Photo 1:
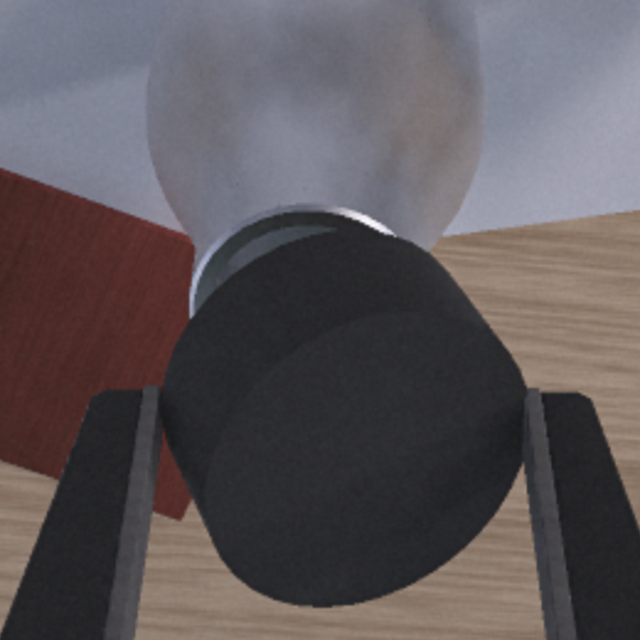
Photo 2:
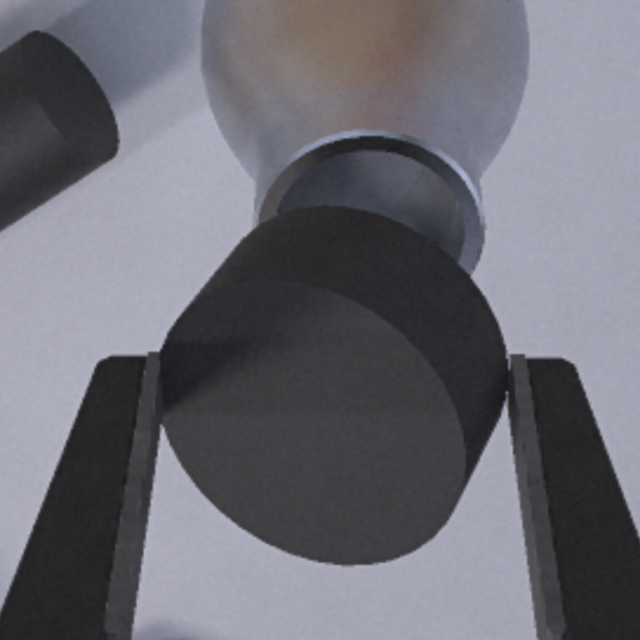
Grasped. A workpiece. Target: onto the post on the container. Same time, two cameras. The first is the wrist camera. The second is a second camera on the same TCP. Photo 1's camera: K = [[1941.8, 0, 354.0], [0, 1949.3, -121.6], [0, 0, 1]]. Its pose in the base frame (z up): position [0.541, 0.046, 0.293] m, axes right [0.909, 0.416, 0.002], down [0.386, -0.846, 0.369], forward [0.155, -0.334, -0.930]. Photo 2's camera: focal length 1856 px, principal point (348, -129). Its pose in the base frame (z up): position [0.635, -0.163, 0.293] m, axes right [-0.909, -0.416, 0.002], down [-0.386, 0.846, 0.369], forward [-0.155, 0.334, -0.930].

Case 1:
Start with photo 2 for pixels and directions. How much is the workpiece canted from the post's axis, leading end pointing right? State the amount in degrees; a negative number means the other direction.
+21.1
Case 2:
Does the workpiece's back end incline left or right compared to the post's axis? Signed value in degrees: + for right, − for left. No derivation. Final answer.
-21.1
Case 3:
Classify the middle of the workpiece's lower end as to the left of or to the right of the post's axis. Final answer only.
left
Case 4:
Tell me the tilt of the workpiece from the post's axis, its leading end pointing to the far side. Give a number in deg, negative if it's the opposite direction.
+1.2
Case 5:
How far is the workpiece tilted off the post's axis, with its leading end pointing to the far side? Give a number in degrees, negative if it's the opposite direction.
+1.2
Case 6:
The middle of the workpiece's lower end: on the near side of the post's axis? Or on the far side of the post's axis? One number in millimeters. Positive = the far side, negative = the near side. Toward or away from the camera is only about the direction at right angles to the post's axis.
+3
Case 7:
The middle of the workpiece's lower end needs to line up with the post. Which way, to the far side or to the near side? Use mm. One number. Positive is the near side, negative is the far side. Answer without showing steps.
+3
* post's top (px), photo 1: (309, 311)
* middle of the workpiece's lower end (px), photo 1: (318, 372)
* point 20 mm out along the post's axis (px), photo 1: (305, 431)
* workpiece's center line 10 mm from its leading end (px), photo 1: (355, 434)
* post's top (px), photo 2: (369, 233)
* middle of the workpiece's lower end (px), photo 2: (359, 342)
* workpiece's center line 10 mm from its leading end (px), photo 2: (322, 399)
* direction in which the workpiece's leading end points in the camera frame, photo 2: [0.36, -0.33, 0.87]
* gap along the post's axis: 15 mm
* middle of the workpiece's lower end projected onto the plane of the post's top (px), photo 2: (358, 259)
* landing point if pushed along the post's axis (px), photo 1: (320, 284)
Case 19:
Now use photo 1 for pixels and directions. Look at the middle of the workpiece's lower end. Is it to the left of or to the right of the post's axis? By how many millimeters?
1 mm right
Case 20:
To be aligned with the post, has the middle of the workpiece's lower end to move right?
no
